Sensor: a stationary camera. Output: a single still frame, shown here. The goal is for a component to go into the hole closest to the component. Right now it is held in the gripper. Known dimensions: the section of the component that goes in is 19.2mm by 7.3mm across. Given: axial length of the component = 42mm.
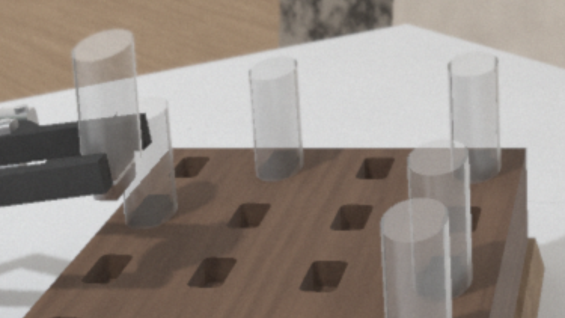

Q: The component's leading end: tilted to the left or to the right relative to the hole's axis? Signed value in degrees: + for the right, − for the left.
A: -1

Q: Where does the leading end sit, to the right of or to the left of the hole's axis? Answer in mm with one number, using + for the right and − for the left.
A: 4.6

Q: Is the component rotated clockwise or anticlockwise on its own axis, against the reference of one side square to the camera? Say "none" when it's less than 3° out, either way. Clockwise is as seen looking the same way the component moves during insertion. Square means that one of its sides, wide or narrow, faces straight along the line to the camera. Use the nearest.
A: Clockwise

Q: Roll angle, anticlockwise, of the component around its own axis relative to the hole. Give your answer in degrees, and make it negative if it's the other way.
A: 0

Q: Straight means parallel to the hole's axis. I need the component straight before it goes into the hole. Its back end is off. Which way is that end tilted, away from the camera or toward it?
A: Toward the camera.

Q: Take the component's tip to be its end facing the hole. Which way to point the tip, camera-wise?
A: Toward the camera.

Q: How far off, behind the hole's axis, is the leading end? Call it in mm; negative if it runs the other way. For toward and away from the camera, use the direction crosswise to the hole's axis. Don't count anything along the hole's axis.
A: -4.5

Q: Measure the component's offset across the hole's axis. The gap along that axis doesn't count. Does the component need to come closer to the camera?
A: No.

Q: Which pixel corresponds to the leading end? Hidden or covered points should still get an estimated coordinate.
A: [115, 188]

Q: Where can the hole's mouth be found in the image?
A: [107, 268]

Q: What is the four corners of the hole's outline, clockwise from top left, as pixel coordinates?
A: [102, 253], [135, 254], [112, 284], [78, 282]

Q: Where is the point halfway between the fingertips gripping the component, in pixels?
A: [126, 151]

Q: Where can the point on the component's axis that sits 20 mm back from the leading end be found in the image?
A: [109, 121]

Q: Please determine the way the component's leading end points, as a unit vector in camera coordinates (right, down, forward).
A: [0.11, 0.93, 0.36]

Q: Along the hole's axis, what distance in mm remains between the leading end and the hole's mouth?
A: 25.7 mm

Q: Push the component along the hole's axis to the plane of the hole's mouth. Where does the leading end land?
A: [124, 272]
